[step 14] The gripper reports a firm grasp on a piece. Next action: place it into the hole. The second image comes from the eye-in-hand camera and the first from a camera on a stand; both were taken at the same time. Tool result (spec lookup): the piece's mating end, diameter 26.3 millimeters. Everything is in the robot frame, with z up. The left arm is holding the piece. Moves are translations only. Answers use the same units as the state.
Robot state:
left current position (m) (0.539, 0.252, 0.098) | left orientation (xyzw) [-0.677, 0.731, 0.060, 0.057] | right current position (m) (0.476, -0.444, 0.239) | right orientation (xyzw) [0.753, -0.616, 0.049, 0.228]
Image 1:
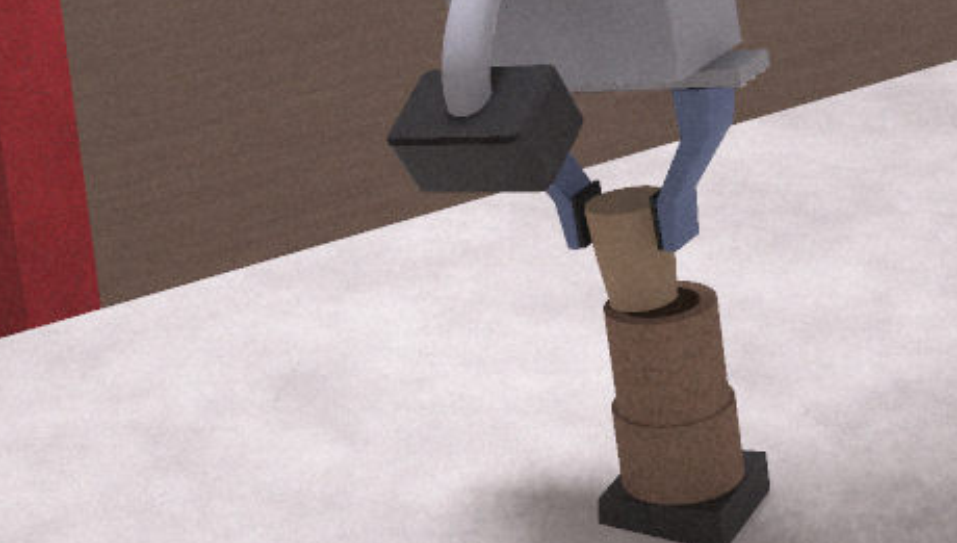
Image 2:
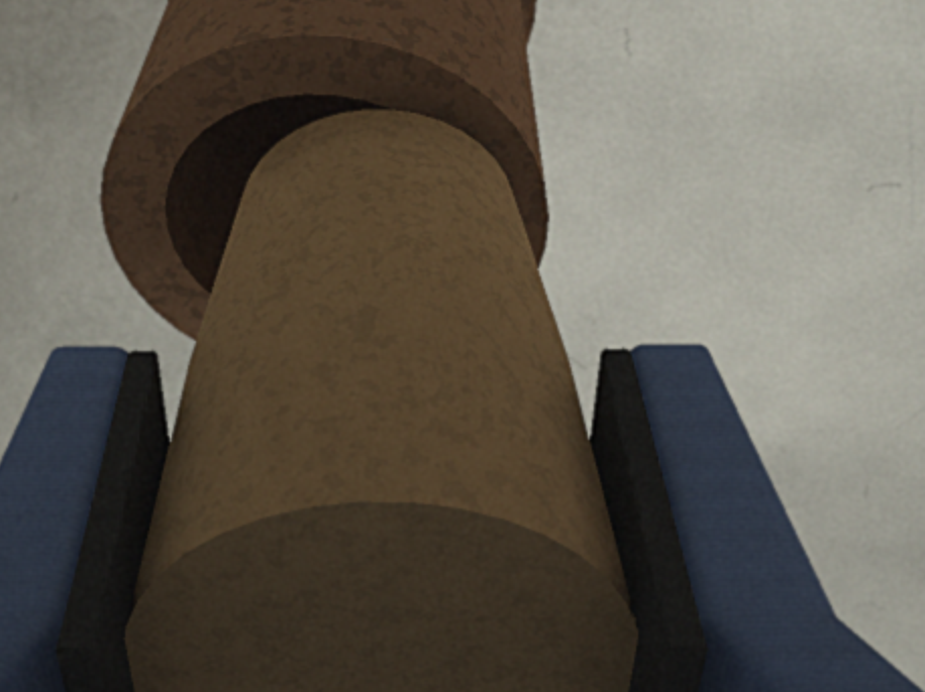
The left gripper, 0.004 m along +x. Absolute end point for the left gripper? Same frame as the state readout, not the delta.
(0.543, 0.252, 0.098)
